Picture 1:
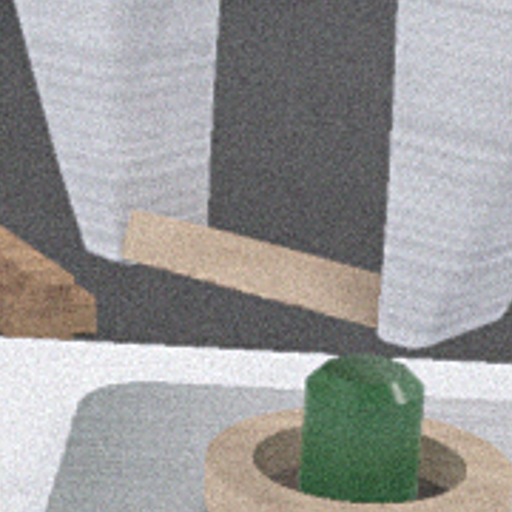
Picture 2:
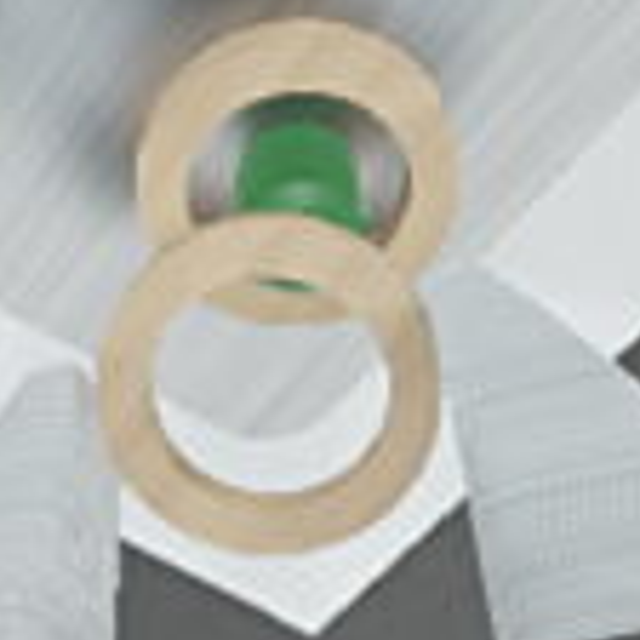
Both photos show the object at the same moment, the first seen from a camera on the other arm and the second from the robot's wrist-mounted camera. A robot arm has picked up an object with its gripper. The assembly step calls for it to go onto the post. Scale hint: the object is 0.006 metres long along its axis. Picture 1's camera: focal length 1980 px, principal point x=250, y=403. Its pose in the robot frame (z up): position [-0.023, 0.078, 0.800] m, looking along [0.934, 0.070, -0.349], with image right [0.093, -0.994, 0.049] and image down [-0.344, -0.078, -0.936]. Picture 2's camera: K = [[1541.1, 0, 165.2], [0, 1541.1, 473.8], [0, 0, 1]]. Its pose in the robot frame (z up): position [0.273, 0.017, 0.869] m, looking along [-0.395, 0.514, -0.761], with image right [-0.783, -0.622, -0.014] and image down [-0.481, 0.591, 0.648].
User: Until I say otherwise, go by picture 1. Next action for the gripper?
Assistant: Swing the object's back end 12° left and 17° towards the camera, pivoting on its leading end. Shift the object 11 mm right. Then push it straight on.
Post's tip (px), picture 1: x=366, y=368
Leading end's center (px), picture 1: x=275, y=299
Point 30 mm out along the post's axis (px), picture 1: x=384, y=125
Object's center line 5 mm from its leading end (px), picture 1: x=286, y=258
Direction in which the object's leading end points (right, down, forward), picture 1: [-0.26, 0.96, 0.06]
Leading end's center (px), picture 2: x=269, y=381
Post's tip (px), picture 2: x=303, y=249
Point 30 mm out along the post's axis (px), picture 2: x=320, y=415
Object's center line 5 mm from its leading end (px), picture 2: x=266, y=394
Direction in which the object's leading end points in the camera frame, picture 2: [0.13, -0.35, 0.93]
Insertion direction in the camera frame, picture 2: [0.01, -0.65, 0.76]
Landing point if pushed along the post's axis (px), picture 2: x=266, y=333
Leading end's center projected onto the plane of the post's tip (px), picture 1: x=271, y=373
